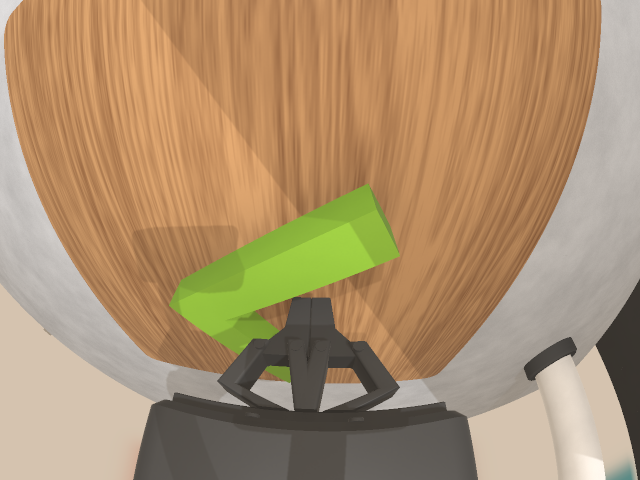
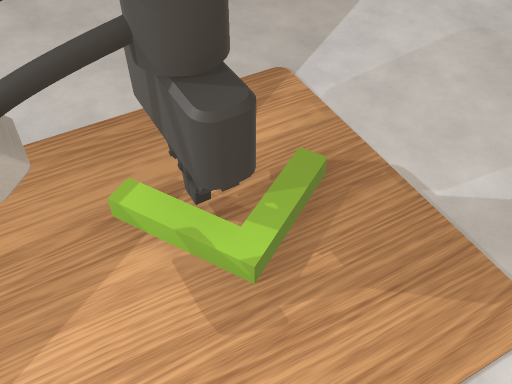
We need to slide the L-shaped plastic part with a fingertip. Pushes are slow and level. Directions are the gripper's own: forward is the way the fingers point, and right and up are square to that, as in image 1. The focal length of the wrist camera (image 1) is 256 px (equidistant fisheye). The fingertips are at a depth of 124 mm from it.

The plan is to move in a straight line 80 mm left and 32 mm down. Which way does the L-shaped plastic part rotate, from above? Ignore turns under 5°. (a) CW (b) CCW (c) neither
c
